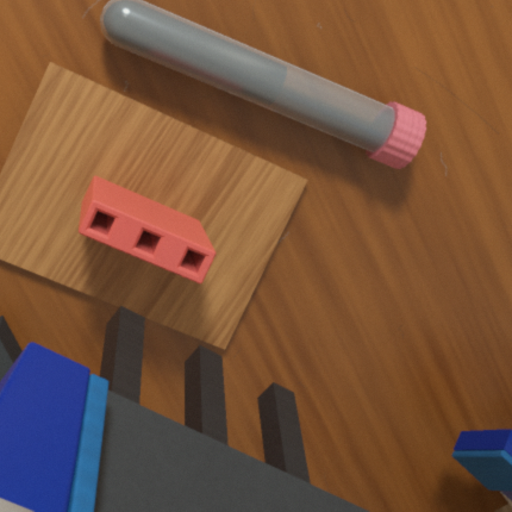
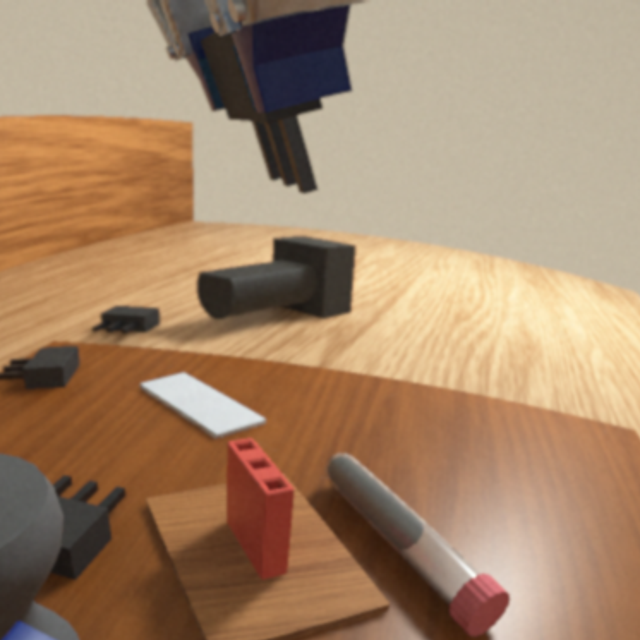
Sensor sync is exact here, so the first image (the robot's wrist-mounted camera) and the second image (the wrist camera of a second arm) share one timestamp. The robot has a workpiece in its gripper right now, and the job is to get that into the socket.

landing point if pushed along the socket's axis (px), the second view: (280, 458)
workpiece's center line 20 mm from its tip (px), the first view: (208, 491)
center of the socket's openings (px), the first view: (148, 243)
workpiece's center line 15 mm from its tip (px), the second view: (275, 129)

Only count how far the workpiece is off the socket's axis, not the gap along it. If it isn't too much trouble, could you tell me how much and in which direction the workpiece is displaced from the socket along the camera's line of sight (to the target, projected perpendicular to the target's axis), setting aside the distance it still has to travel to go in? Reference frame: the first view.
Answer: 6.3 mm toward the camera

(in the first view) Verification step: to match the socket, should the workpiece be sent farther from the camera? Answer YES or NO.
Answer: YES
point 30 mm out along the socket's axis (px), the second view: (261, 369)
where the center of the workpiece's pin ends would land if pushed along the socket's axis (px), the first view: (158, 214)
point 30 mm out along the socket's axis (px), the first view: (157, 284)
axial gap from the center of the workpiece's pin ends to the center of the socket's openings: 80.5 mm

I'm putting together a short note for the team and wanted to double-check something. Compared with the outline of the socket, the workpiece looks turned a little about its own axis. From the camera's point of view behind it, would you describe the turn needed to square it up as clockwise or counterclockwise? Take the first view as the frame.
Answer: Counterclockwise

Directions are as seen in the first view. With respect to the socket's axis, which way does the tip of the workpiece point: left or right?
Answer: right
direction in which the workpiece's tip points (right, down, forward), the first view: [-0.01, -0.47, 0.88]

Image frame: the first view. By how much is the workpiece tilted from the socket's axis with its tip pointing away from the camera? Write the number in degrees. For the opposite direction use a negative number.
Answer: -17

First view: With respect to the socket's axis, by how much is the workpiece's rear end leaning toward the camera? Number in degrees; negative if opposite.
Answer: -17
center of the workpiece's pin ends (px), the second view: (292, 184)
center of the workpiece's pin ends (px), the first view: (203, 359)

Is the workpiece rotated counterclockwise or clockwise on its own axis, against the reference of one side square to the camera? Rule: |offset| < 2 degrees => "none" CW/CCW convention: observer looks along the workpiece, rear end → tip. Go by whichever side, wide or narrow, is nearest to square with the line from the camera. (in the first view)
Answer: clockwise
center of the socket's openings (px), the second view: (258, 463)
